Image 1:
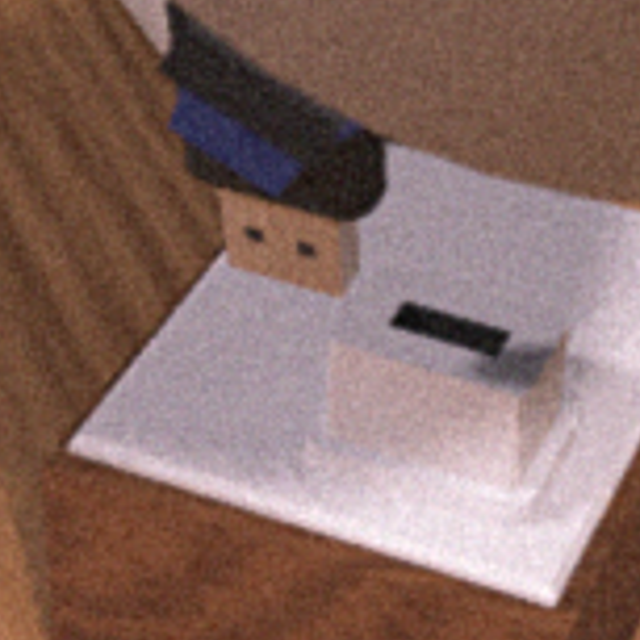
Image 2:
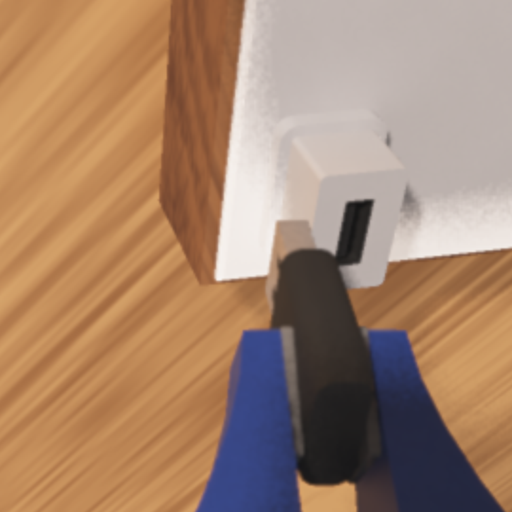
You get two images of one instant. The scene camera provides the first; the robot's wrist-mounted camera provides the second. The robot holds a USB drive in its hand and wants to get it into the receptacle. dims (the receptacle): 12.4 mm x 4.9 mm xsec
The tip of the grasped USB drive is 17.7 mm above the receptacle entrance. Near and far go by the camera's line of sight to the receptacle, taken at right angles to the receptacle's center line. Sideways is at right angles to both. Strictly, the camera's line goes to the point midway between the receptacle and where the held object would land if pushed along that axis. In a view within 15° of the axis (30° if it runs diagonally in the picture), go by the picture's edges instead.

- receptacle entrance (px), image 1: (449, 328)

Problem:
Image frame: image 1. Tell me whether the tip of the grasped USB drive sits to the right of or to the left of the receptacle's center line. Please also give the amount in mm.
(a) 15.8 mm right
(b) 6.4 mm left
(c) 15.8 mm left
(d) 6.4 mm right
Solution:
c

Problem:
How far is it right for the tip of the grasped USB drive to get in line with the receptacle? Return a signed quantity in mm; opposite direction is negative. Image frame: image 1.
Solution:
15.8

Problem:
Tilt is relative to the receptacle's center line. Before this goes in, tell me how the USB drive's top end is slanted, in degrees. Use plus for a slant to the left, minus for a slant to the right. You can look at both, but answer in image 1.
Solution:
+4°

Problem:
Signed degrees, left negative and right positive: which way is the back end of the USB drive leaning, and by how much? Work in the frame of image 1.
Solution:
-4°
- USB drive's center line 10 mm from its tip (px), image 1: (288, 193)

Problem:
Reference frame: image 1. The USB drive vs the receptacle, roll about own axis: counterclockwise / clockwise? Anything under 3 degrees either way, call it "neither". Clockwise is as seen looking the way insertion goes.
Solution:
neither

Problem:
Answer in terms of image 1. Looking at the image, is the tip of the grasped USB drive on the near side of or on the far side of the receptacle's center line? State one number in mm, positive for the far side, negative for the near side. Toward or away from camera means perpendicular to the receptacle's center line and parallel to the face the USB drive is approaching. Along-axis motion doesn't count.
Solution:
-14.3

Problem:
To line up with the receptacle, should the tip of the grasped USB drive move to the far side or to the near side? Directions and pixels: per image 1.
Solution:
far side
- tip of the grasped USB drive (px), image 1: (294, 267)
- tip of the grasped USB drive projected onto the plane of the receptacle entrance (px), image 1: (290, 409)
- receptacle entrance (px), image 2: (353, 233)
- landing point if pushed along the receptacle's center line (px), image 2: (247, 192)

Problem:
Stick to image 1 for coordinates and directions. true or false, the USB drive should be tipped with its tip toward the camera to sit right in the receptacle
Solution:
true

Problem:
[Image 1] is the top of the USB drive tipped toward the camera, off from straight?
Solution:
yes
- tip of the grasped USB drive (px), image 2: (286, 255)
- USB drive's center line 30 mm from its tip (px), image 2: (324, 395)
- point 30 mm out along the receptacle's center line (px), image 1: (469, 84)
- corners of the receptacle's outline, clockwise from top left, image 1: (404, 300), (513, 332), (496, 358), (386, 325)

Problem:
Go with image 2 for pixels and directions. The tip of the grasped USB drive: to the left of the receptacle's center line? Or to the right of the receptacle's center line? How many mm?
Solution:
left, 9.9 mm

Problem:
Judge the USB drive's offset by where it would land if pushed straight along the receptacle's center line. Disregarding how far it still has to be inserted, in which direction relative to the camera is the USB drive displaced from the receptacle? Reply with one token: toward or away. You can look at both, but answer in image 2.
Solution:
toward

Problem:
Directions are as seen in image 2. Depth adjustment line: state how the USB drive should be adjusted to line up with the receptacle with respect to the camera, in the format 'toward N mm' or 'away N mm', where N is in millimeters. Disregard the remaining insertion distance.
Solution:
away 18.9 mm
